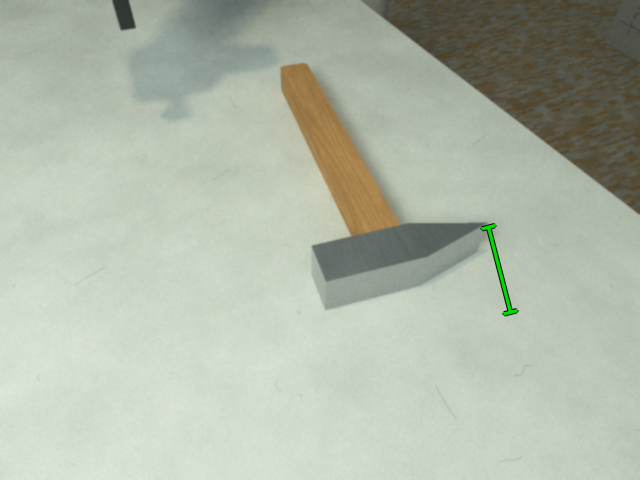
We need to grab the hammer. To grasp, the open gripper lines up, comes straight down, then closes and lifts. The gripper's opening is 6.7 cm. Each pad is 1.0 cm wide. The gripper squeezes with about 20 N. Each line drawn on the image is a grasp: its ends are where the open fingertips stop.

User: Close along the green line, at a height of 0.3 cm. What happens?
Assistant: The fingers miss it, and close on air.

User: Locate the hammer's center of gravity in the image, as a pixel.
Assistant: (379, 245)
